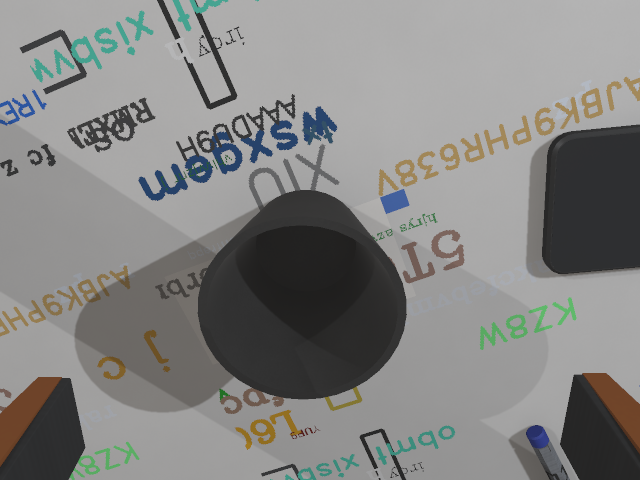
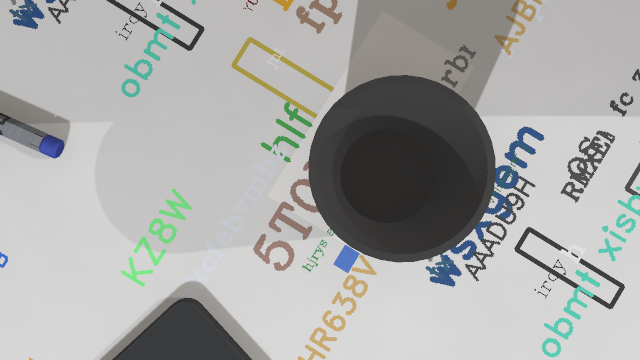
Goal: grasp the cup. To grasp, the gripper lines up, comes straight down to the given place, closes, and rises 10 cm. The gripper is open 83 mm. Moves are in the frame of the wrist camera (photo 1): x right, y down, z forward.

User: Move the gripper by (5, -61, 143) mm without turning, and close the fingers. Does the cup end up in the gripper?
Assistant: No

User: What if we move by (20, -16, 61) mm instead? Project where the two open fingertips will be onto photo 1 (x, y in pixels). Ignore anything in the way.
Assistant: (242, 288) and (539, 286)
